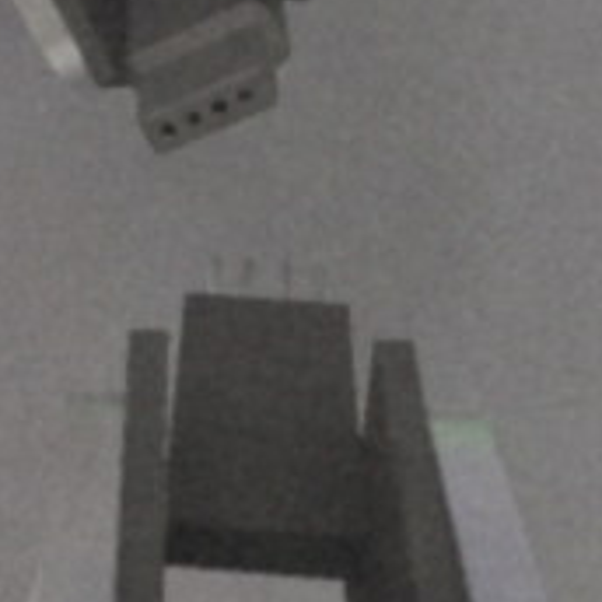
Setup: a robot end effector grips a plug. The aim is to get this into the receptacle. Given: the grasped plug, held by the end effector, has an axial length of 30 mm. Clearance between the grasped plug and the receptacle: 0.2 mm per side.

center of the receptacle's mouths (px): (207, 114)
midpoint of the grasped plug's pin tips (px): (265, 263)
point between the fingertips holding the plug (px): (259, 460)
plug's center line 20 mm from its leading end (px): (263, 434)
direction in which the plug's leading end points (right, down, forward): [0.07, -0.35, 0.93]
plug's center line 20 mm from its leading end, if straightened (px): (280, 462)
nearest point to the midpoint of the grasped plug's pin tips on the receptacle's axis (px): (210, 286)
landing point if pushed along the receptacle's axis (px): (253, 93)

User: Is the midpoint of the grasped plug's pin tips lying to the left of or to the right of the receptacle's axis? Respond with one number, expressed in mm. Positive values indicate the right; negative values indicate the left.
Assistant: 4.1

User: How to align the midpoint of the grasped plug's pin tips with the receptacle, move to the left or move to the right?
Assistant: left

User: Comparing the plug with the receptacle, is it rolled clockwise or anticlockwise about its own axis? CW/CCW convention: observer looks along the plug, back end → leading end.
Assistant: clockwise

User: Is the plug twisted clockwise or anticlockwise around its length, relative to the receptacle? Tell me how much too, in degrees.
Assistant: clockwise, 30°

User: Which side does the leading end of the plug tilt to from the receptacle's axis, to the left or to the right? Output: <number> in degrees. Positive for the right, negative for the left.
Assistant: 3

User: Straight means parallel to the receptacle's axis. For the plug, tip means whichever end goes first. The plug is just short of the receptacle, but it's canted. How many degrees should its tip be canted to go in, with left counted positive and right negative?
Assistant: +3°

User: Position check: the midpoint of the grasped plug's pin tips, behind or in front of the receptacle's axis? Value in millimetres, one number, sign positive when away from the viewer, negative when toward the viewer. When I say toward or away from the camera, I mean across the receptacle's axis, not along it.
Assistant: -1.9

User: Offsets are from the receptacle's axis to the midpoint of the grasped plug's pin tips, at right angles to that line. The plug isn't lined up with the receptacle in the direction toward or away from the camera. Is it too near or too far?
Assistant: Too near

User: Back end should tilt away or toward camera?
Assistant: away
